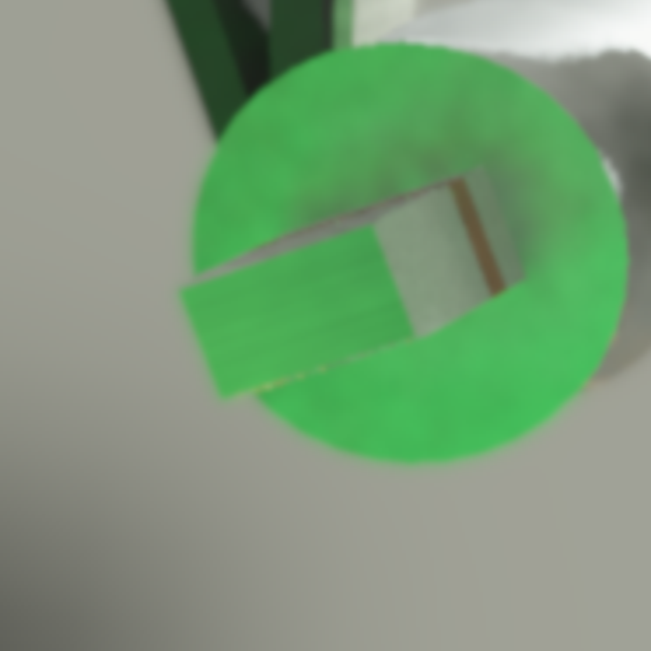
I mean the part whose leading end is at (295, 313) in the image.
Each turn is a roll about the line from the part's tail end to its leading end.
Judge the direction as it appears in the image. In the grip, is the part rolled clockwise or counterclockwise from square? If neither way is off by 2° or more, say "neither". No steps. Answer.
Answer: counterclockwise
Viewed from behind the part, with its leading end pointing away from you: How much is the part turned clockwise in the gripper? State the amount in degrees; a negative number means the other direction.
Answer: 25.5
